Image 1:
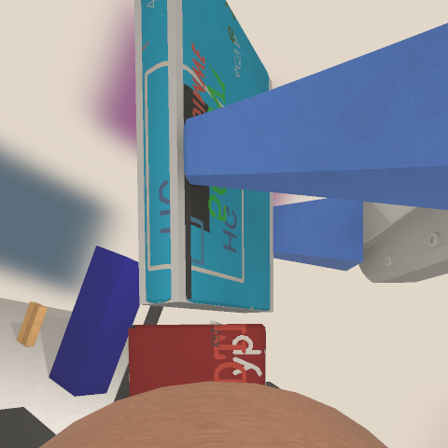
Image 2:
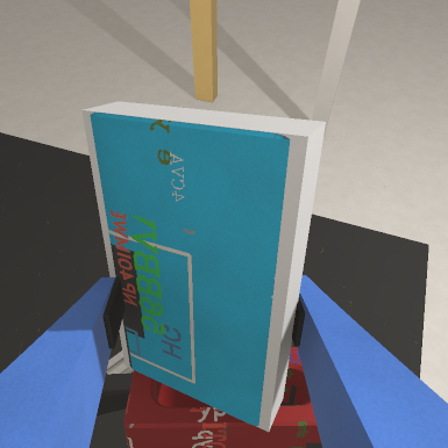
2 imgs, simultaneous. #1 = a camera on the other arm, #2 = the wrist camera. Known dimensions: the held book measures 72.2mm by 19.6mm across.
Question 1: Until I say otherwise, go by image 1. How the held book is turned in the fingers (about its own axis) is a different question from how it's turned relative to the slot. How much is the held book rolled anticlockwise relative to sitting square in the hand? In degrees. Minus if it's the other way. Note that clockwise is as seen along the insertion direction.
-29

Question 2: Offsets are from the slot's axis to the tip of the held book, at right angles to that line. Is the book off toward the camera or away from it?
toward

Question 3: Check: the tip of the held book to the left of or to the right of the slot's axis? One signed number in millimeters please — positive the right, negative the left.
1.9

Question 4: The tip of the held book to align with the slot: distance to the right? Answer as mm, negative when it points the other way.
-1.9

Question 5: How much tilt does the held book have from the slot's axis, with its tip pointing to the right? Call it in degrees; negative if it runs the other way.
0

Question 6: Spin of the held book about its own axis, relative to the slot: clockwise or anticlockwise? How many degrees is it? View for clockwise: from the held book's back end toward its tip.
clockwise, 29°

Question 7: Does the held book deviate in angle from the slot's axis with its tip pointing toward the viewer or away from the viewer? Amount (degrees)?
0°

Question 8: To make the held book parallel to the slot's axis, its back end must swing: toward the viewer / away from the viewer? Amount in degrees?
0°

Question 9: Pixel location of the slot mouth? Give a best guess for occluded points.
(215, 325)

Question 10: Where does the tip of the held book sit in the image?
(219, 308)

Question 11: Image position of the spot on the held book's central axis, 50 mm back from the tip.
(218, 188)

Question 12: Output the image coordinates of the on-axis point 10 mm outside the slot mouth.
(215, 304)

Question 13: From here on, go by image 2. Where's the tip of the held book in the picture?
(199, 380)

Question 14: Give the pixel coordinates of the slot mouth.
(233, 384)

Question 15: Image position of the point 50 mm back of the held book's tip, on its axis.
(197, 291)

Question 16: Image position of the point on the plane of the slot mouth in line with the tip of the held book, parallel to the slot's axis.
(199, 390)

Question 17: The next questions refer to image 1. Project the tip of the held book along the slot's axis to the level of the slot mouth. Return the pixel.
(219, 325)

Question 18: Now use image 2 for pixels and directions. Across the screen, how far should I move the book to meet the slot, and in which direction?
15.6 mm to the right

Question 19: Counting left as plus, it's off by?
15.6 mm

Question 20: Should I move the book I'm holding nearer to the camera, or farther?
I should move it farther.

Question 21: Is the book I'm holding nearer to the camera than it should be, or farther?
It's nearer than it should be.
